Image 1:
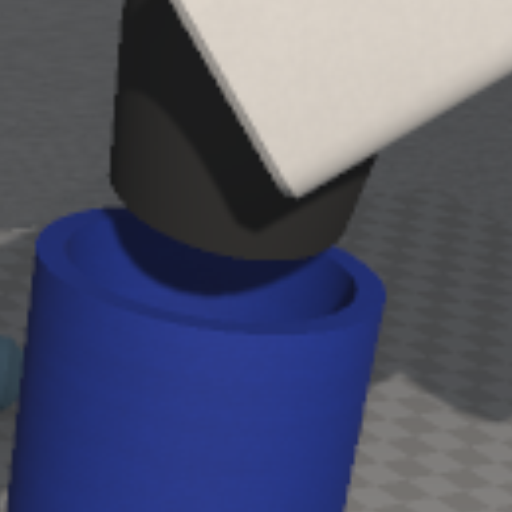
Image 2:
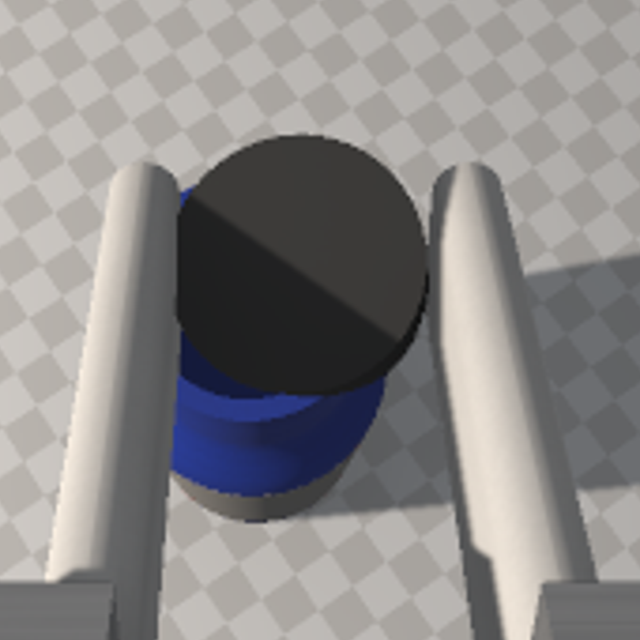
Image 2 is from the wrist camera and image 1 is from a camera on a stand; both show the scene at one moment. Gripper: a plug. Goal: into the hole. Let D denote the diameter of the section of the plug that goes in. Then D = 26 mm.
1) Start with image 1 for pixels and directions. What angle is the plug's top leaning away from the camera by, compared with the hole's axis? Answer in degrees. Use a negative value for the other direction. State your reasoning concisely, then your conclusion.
If it were straight, the plug would be seen about 73° from end-on
It's seen about 63° from end-on
Its top leans 73 - 63 = 10° nearer to the camera, so its lower end points further from the camera
=> -10
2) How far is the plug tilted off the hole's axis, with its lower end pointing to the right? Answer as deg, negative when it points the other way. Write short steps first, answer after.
Lower end at [228, 194]
10 mm back along its center line: [252, 96]
If it were straight, that would be at [245, 87]
The difference has a component of 8.6 px to the right
At about 10.99 px/mm, that's 8.6 / 10.99 = 0.8 mm
Its top leans asin(0.8 / 10) = 5° that way, so its lower end points to the left
=> -5
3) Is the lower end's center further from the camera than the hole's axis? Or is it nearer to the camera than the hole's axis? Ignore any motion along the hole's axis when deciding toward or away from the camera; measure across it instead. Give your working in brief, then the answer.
Image 1: lower end at [228, 194], hole at [211, 266]
Image 2: lower end at [330, 300], hole at [248, 294]
Let g be the gap along the axis, d the offset away from image 1's camera, and s the offset to the right in image 1
s ≈ 0.5 mm
In image 1 it looks 6.7 mm out along the axis: 0.95 g + 0.32 d = 6.7
In image 2 it looks 10.2 mm across the axis (right is positive): 0.99 d - 0.17 s = 10.2
Solving: g = 3.6 mm, d = 10.4 mm
=> Further
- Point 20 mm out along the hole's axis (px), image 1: [246, 43]
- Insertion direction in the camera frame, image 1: [-0.14, 0.83, 0.54]
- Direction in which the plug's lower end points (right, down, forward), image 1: [-0.21, 0.71, 0.67]
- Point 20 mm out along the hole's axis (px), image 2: [245, 256]
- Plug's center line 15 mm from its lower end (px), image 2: [312, 281]
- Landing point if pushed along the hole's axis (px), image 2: [329, 306]
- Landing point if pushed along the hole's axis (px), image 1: [223, 231]
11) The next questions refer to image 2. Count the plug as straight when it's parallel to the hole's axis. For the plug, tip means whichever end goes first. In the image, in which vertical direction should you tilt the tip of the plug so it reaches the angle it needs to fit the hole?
Down
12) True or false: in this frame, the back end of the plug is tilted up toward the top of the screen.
False
